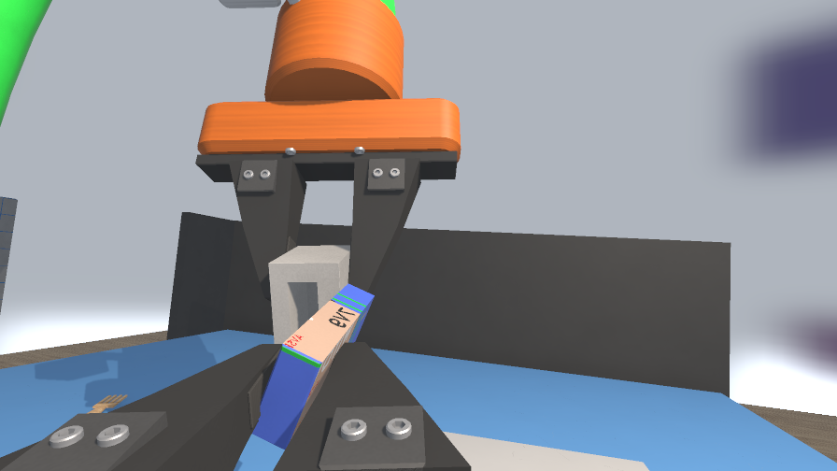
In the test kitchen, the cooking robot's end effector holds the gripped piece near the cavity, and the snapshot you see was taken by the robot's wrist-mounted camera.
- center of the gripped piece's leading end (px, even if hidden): [348, 320]
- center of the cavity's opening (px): [304, 316]
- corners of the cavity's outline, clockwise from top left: [287, 282], [317, 282], [320, 350], [291, 349]
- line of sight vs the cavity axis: 26 deg
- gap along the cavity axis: 6.4 mm
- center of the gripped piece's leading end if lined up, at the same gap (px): [299, 322]
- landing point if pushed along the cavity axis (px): [351, 314]
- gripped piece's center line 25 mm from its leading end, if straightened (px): [334, 347]

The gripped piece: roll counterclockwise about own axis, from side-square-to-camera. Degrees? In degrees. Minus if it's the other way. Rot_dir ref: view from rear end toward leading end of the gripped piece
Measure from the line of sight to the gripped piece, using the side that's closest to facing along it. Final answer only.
16

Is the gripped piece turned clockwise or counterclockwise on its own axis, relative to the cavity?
clockwise

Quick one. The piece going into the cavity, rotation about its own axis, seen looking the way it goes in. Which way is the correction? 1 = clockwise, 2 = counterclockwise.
2

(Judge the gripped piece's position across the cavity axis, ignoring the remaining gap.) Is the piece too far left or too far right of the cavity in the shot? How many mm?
Right, 19.8 mm

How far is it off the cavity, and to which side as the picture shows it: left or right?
19.8 mm to the right

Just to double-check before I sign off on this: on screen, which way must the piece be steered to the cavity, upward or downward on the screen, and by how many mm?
Downward, 1.0 mm

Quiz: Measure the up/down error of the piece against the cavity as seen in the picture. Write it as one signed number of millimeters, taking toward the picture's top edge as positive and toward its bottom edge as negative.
+1.0 mm

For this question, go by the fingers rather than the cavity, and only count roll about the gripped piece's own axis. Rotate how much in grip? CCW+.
+24°

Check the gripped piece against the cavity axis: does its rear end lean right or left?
left

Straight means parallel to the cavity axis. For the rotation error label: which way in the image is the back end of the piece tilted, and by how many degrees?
Left, 6°
